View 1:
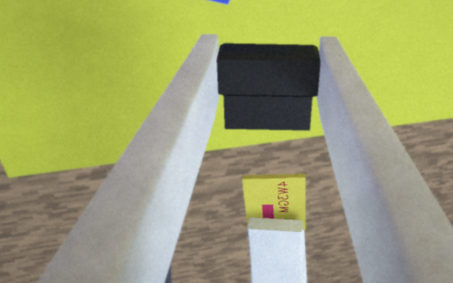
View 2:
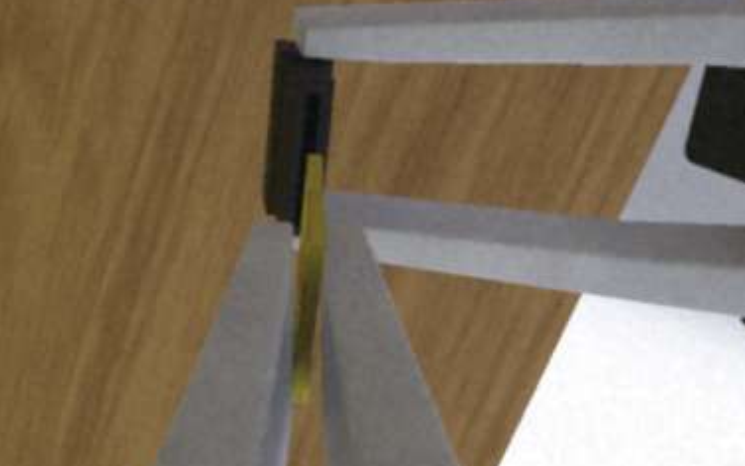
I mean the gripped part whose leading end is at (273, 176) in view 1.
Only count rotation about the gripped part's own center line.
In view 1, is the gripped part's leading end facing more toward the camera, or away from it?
Toward
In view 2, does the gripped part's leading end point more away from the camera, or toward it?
Away
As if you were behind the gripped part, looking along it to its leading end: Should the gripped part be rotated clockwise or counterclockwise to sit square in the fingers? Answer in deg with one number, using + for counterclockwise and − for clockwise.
5
